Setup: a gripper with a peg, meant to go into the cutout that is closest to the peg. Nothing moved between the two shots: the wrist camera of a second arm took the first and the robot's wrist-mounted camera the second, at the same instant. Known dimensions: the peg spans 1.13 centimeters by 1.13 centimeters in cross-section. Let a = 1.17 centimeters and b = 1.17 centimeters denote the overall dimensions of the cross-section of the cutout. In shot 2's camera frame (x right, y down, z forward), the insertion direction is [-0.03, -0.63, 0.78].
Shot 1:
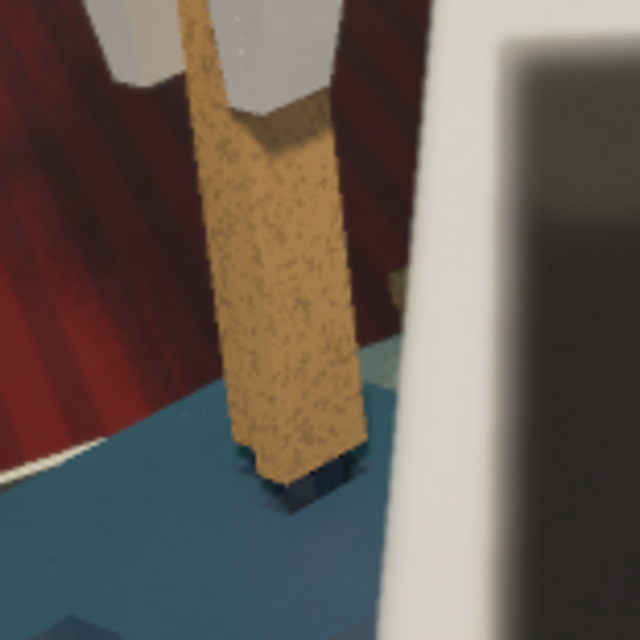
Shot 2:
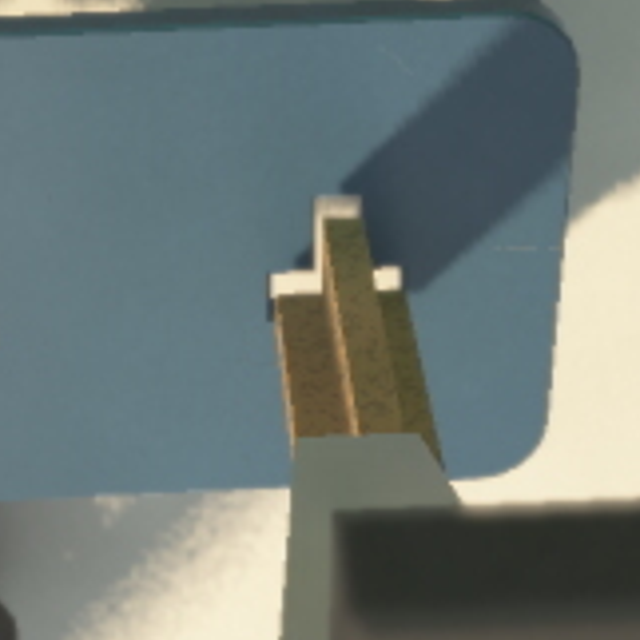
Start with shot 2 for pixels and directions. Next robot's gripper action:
It's lined up and straight, so guide it straight in.
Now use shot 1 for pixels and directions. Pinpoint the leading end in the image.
(285, 448)
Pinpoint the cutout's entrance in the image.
(288, 474)
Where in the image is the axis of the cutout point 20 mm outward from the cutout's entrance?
(266, 288)
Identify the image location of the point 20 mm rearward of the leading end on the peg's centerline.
(263, 261)
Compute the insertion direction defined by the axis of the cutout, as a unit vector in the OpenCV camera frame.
[0.11, 0.93, 0.36]
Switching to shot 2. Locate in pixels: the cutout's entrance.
(337, 258)
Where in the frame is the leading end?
(341, 274)
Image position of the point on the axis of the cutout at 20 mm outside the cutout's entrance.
(359, 382)
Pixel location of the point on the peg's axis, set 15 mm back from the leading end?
(357, 367)
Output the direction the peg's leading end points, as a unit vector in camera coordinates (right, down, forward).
[-0.03, -0.63, 0.78]
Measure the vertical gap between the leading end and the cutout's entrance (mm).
2.8
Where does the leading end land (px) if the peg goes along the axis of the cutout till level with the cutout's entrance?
(338, 258)
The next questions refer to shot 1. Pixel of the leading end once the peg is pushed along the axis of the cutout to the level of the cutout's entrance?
(288, 473)
